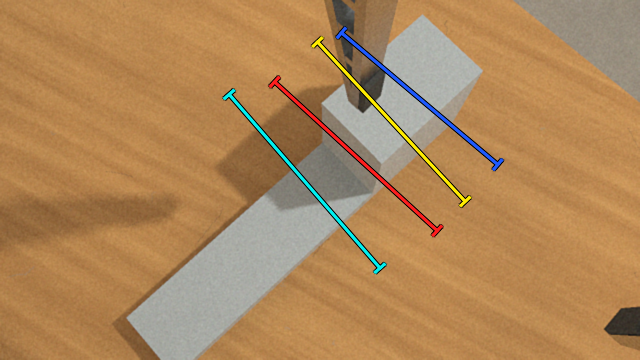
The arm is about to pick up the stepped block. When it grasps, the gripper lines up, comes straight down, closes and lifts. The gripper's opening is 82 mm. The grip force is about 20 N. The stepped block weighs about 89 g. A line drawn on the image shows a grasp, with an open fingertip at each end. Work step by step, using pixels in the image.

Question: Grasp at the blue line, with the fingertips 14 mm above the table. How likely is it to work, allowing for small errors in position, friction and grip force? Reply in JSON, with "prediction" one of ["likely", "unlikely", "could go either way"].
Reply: Open fingertips: (341, 32) and (497, 164)
Way in: clear.
The fingers overlap it by 39 mm from their tips.
Width at the pads: 28 mm
Once gripped, the pads press on it head-on.
Weight: about 89 g
Center of mass: (353, 154), 37 mm horizontally from the middle of where it's gripped
The pads can hold that.
Answer: {"prediction": "likely"}
